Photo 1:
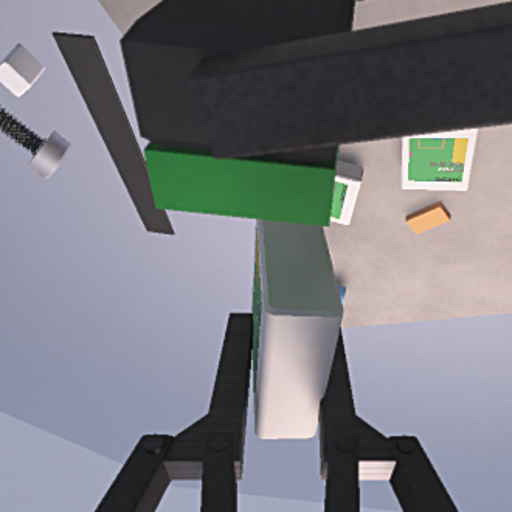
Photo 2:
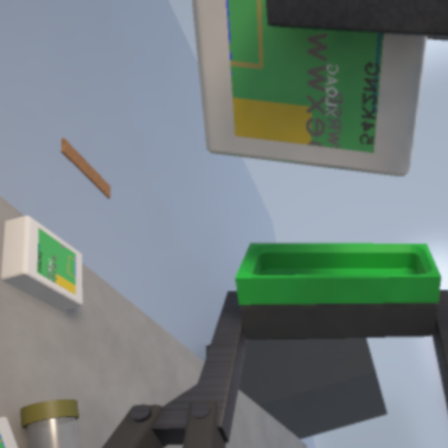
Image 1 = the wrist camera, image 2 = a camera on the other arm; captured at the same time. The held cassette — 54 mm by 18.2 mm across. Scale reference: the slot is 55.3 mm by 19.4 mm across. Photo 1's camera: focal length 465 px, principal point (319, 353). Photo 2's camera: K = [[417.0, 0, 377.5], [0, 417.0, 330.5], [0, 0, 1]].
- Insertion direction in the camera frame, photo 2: [-0.04, 0.83, 0.56]

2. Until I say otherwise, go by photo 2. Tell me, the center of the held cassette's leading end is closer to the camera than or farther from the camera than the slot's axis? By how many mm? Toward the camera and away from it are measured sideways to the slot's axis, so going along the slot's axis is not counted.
4.3 mm closer

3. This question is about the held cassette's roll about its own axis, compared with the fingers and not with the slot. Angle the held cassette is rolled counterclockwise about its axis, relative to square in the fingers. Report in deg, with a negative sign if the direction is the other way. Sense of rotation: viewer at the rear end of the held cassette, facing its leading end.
-5
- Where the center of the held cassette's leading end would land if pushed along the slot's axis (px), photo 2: (317, 264)

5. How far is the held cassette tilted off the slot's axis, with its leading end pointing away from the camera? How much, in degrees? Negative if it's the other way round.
-4

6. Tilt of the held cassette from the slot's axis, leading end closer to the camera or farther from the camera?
Closer

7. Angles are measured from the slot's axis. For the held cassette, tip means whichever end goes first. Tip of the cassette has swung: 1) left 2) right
1
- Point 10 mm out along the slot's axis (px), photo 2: (339, 229)
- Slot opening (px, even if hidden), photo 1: (273, 131)
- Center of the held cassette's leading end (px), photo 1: (295, 245)
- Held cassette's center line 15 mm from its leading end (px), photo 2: (313, 99)
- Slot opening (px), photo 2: (340, 258)
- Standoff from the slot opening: 31.5 mm
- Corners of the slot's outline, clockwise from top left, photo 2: (259, 247), (418, 247), (428, 271), (249, 272)
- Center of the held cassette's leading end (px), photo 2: (312, 161)

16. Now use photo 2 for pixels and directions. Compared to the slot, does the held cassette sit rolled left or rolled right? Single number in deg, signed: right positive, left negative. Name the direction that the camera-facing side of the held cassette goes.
-12
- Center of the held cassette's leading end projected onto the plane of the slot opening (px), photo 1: (299, 119)
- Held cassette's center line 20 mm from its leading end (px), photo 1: (288, 305)
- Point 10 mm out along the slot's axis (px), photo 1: (273, 179)
